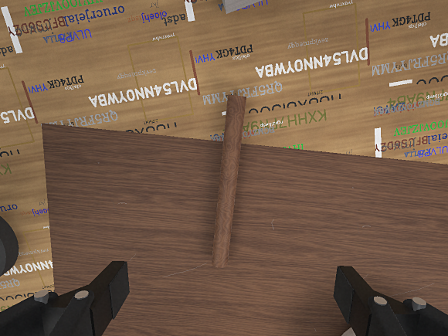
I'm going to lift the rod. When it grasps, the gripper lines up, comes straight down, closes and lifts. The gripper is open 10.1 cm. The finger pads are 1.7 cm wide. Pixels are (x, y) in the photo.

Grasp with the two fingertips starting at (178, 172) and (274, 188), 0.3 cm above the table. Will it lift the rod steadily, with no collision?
Yes
